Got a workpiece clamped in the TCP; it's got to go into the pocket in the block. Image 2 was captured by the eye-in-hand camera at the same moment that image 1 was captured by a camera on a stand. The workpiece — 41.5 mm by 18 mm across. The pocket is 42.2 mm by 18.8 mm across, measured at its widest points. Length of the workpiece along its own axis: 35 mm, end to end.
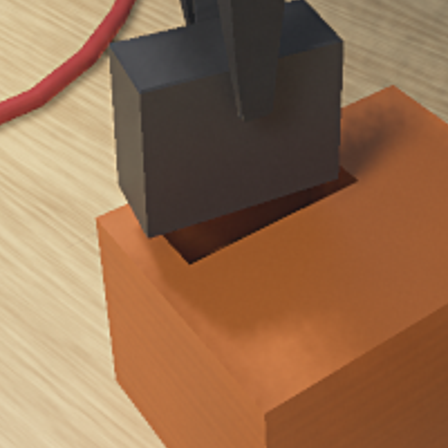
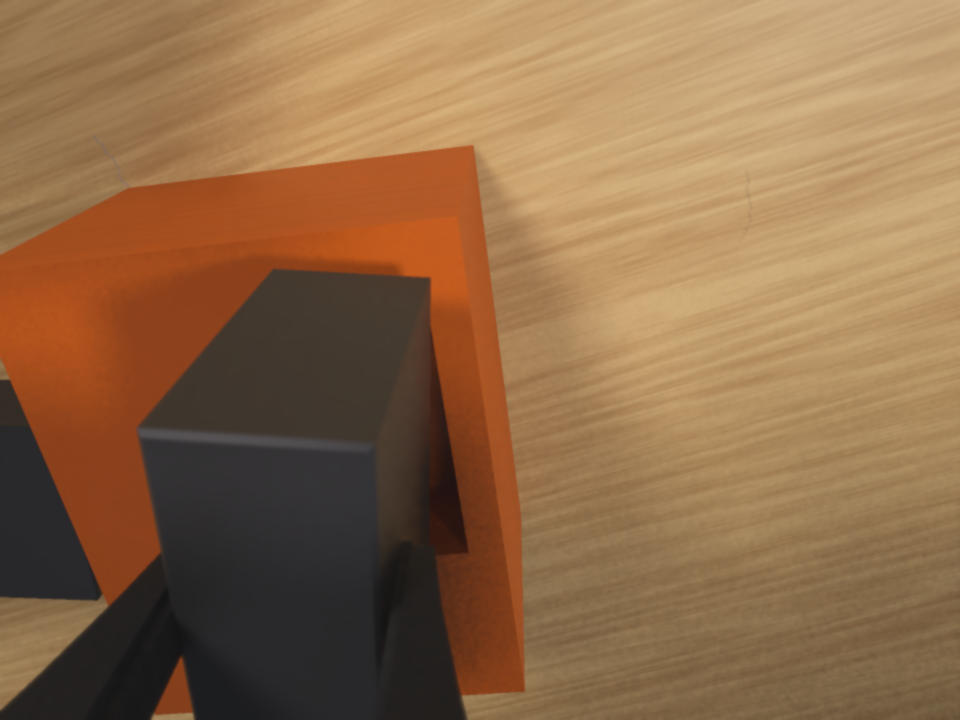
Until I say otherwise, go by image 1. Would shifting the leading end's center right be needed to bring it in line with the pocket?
yes
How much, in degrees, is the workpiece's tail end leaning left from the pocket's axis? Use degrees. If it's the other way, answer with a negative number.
-2.0
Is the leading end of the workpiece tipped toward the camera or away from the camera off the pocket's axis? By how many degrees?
away, 0.9°
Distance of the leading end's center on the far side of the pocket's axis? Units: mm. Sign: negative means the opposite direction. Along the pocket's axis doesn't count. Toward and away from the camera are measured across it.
-3.5
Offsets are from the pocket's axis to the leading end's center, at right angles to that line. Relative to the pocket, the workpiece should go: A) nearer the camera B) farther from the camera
B
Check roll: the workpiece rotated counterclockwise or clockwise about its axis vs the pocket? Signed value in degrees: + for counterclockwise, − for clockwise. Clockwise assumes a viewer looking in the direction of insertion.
-9.3
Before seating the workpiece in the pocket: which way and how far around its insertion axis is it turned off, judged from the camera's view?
clockwise 9.3°
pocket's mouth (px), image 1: (253, 197)
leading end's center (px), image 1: (229, 183)
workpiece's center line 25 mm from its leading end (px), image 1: (228, 83)
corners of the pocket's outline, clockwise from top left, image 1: (143, 215), (308, 139), (359, 181), (189, 265)
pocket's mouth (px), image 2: (380, 436)
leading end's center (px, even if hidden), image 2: (359, 426)
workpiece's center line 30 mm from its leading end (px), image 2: (293, 600)
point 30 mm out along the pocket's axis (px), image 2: (337, 589)
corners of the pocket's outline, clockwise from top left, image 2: (278, 301), (423, 285), (468, 553), (345, 562)
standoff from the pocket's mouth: 7.2 mm
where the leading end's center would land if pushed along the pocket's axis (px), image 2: (368, 399)
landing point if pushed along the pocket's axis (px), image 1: (231, 210)
